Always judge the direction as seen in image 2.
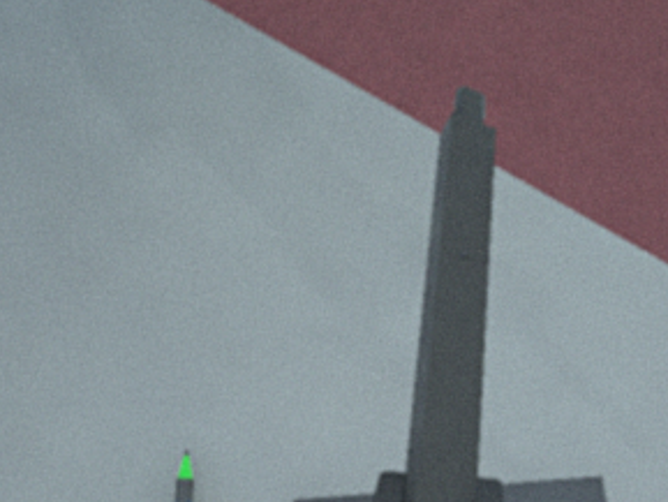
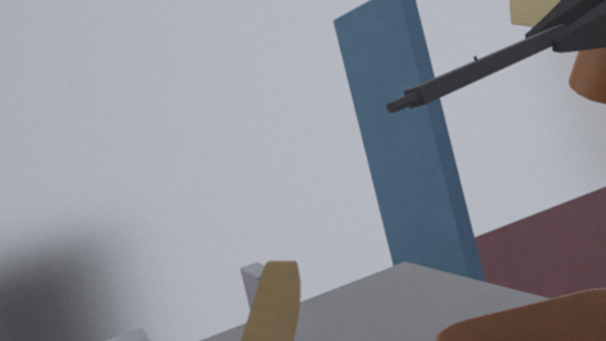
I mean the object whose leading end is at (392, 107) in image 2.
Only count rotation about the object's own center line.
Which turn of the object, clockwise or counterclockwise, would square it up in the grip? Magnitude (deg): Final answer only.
Clockwise, 21°
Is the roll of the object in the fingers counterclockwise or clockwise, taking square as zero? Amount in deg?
Counterclockwise, 21°
